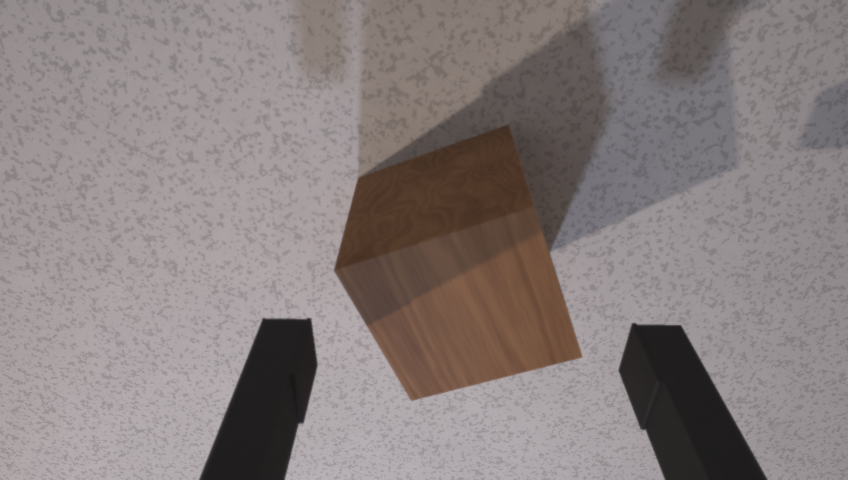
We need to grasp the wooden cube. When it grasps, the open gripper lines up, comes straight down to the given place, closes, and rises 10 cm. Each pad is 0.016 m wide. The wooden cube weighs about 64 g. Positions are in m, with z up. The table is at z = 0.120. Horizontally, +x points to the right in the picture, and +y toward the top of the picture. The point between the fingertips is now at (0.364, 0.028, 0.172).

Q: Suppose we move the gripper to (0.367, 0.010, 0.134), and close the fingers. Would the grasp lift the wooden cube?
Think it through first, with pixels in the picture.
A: Open fingertips: (351, 297) and (586, 301)
Their height above the table: 0.014 m
Way in: clear.
The fingers overlap it by 0.033 m from their tips.
They meet a corner or a slope.
That's too steep for friction to hold.
Answer: No.

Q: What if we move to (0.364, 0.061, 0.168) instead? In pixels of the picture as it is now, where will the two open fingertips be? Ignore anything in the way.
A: (301, 212) and (650, 217)

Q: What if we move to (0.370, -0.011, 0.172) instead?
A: (350, 444) and (616, 449)

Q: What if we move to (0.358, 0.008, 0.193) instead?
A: (281, 470) and (606, 476)

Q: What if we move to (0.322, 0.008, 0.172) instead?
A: (159, 395) and (443, 400)

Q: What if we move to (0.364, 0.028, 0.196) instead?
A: (294, 422) and (657, 429)

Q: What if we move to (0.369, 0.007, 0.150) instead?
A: (352, 339) and (603, 343)

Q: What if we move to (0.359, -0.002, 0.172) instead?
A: (305, 423) and (579, 428)
